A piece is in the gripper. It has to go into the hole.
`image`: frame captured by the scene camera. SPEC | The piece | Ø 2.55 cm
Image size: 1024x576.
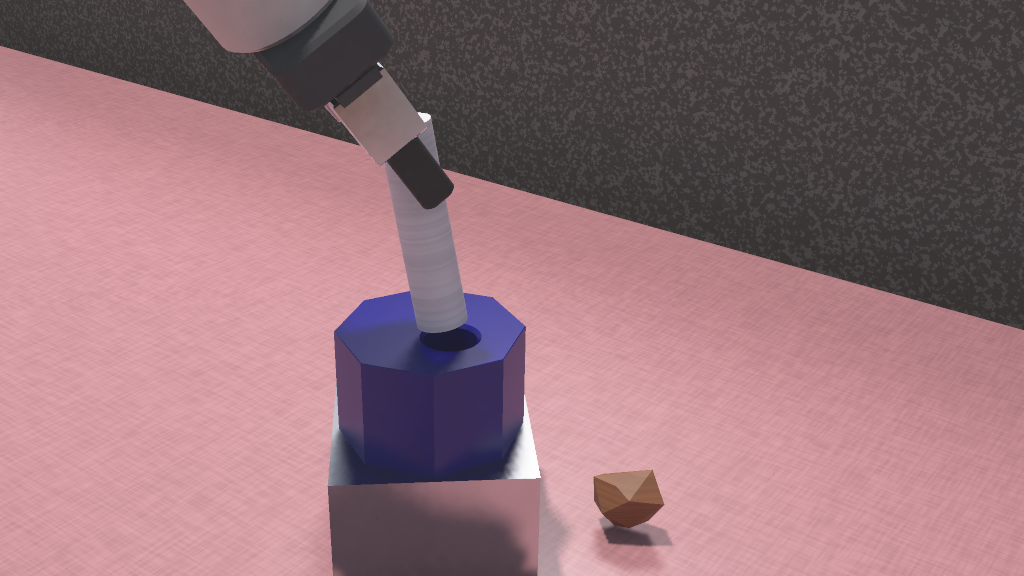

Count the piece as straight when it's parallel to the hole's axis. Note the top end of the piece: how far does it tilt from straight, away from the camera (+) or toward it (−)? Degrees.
2.4°
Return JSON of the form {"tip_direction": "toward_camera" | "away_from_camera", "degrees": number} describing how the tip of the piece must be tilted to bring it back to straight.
{"tip_direction": "away_from_camera", "degrees": 2.4}
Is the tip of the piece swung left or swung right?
It's swung right.
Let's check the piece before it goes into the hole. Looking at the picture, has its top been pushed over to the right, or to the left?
Left
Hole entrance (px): (450, 336)
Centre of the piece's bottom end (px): (442, 321)
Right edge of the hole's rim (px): (477, 336)
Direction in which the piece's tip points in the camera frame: [0.15, 0.90, 0.40]
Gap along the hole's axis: 8.2 mm
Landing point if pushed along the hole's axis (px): (442, 335)
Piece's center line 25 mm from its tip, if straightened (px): (441, 275)
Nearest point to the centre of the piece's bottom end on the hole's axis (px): (450, 321)
